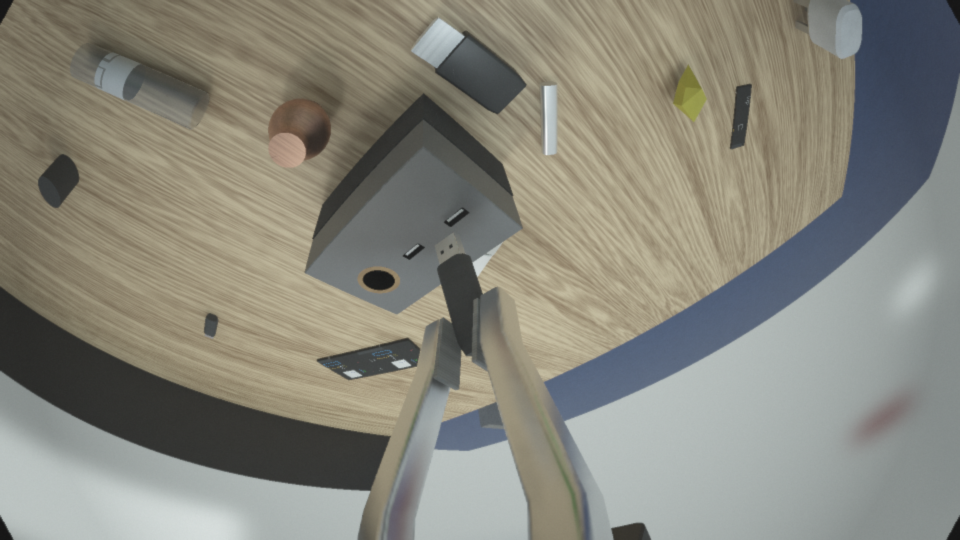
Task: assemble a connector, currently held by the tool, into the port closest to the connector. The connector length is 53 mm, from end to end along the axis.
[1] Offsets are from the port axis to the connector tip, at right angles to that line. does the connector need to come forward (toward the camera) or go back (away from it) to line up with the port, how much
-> forward, 3.7 mm
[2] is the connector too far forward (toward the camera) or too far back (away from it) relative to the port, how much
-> too far back, 3.7 mm
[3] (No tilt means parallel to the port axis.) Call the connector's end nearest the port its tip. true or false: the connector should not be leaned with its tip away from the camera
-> false
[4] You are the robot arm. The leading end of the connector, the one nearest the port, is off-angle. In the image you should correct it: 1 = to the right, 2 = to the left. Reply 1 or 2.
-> 1
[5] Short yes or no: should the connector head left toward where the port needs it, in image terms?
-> No
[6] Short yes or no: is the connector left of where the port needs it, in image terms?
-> Yes
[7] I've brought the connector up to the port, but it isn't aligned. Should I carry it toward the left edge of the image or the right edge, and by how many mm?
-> The right edge, 5.6 mm
